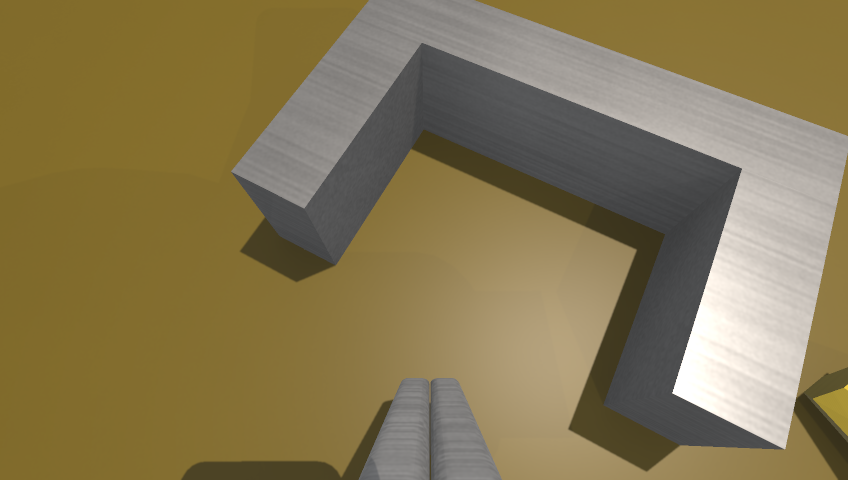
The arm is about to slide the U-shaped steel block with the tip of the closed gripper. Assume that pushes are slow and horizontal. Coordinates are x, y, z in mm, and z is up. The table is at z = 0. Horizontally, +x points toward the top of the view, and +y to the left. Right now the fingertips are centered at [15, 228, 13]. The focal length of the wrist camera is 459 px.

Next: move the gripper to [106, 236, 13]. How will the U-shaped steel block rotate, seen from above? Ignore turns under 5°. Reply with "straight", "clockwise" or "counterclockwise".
clockwise

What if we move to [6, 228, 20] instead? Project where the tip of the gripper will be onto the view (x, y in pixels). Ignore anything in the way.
[430, 450]

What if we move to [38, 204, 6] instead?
[537, 290]

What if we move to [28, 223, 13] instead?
[454, 330]
